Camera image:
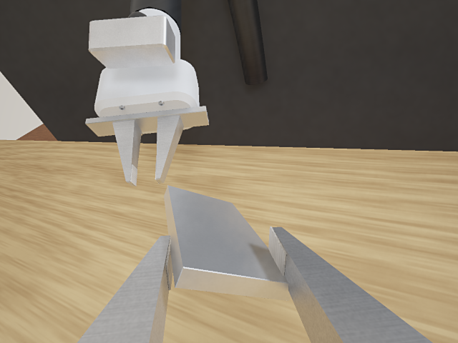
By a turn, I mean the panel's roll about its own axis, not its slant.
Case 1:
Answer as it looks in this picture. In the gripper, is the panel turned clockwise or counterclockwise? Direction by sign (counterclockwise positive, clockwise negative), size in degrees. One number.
-24
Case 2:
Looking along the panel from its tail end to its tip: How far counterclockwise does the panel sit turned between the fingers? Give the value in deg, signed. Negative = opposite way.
-24
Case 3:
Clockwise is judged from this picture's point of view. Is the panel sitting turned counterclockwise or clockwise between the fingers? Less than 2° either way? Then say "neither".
clockwise
